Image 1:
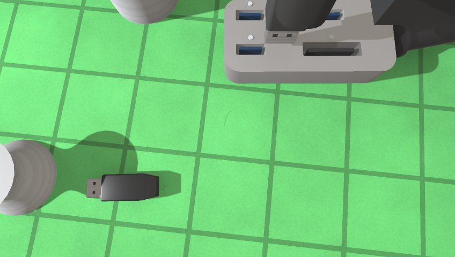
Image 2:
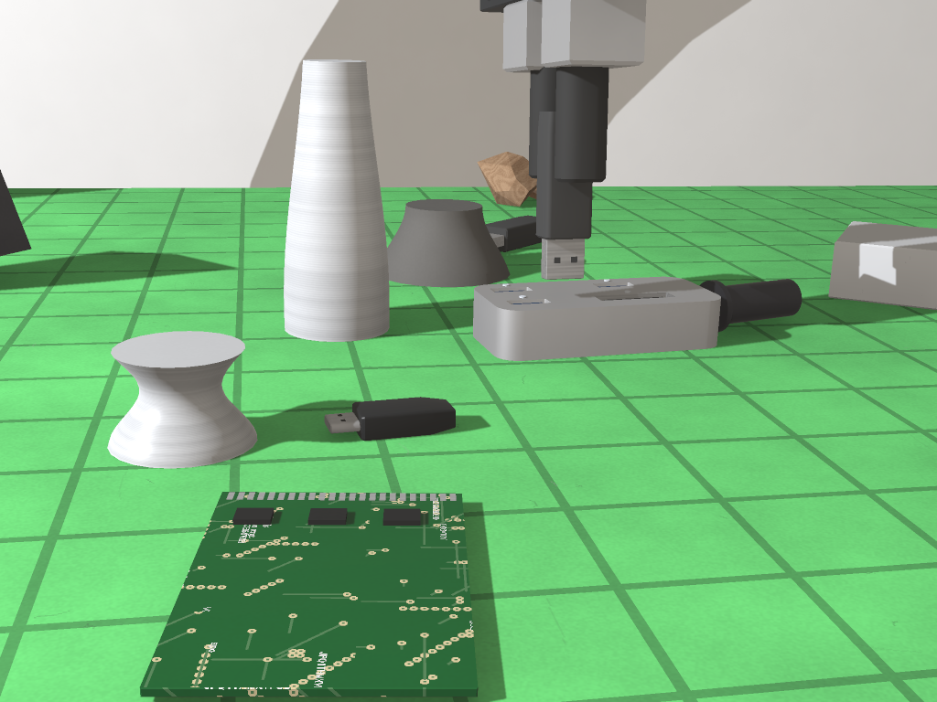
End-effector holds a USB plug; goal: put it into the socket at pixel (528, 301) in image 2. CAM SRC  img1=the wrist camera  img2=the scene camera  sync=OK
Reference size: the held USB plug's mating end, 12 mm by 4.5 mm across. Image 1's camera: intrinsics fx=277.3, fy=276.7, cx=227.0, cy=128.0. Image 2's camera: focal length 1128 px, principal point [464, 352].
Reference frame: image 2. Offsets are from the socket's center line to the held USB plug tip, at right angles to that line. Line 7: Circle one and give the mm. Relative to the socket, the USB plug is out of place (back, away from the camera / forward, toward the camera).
Back, away from the camera, 5 mm

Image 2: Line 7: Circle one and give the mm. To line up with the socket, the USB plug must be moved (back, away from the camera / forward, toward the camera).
Forward, toward the camera, 5 mm

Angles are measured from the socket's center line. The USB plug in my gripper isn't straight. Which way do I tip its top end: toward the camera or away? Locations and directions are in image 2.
Toward the camera.

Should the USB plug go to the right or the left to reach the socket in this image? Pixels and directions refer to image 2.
The left

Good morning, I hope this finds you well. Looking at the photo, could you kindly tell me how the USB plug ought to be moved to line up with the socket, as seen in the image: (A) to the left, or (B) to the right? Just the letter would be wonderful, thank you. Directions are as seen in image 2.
A

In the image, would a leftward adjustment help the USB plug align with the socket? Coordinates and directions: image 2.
Yes
